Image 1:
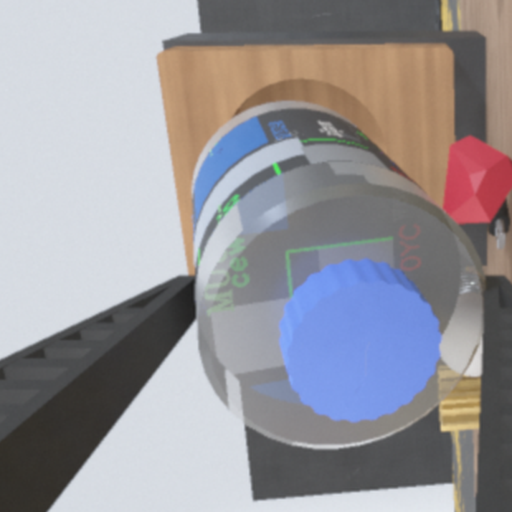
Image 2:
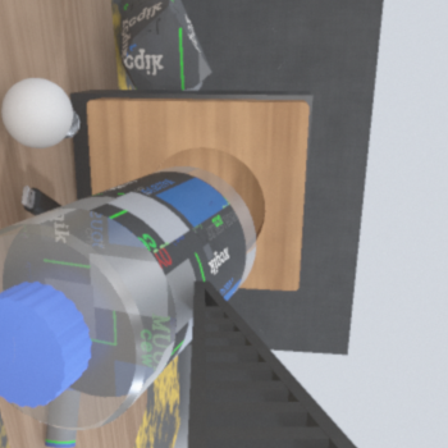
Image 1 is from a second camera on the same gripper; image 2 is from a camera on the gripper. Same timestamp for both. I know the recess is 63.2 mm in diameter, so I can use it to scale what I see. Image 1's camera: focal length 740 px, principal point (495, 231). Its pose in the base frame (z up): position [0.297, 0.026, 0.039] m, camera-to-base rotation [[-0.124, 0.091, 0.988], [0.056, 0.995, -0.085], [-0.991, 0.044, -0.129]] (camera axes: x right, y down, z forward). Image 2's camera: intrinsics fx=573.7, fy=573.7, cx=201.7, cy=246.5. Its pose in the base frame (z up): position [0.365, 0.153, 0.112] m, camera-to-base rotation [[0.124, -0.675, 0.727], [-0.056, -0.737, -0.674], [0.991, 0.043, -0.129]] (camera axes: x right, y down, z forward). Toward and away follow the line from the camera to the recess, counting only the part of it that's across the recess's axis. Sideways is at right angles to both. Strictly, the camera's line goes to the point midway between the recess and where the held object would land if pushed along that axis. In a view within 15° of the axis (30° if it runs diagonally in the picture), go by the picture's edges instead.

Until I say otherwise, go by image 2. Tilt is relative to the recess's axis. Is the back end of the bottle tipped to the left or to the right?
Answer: left
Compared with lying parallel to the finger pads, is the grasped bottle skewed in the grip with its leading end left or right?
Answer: right
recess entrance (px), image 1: (306, 160)
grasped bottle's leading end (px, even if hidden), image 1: (291, 192)
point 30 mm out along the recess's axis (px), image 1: (297, 180)
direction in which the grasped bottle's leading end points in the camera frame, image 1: [-0.37, -0.32, 0.87]
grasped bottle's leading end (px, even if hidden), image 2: (189, 236)
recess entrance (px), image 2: (203, 209)
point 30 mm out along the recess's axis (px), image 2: (194, 225)
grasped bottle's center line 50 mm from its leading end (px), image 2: (134, 272)
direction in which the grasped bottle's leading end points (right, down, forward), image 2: [0.37, -0.28, 0.89]
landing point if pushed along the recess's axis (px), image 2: (203, 209)
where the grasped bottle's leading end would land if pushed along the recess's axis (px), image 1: (306, 159)
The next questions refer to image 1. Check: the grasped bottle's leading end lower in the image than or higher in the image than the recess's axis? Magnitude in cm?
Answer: higher, 0.01 cm
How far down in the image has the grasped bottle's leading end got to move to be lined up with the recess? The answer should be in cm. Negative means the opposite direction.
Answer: 0.01
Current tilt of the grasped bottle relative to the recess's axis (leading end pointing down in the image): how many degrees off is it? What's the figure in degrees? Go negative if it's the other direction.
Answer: -1
